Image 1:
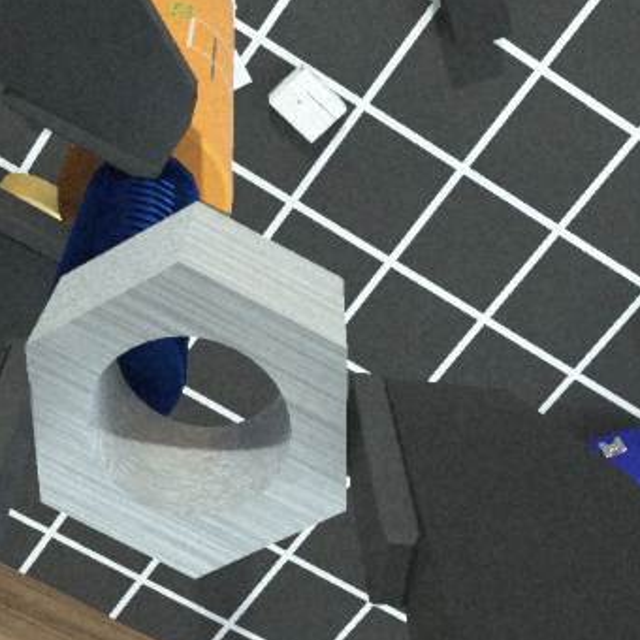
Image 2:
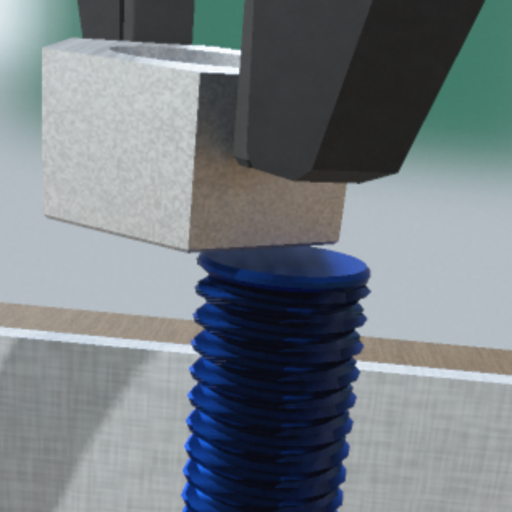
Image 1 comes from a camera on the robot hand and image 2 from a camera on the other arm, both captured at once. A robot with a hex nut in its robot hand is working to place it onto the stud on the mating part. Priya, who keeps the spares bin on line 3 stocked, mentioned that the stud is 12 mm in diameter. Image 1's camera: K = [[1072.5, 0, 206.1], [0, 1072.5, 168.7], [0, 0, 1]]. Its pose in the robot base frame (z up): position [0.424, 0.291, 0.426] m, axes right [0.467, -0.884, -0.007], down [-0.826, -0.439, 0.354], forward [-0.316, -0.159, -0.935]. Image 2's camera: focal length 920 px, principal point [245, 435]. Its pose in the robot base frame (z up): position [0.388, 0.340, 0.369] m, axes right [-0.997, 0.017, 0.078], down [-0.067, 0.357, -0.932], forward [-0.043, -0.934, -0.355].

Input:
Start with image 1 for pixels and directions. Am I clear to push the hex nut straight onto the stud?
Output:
No. Swing the hex nut's back end 4 deg to the right, pivoting on its leading end. Shift the hex nut 6.7 mm to the left and 4.3 mm further from the camera. Then push it straight on.
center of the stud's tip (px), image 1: [105, 374]
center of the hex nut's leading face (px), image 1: [203, 348]
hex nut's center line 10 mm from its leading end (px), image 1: [187, 427]
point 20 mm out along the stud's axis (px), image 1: [63, 565]
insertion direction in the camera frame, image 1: [0.03, -0.34, 0.94]
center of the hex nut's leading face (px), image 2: [195, 213]
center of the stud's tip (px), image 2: [284, 257]
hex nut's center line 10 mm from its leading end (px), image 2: [205, 60]
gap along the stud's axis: 1.7 mm
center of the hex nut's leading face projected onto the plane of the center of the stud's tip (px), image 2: [193, 237]
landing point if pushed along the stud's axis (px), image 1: [204, 336]

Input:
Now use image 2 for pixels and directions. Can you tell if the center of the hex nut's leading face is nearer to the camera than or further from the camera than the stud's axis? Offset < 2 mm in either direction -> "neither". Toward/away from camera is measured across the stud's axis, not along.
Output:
further

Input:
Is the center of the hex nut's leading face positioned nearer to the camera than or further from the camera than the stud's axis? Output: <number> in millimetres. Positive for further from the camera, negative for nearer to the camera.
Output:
4.7
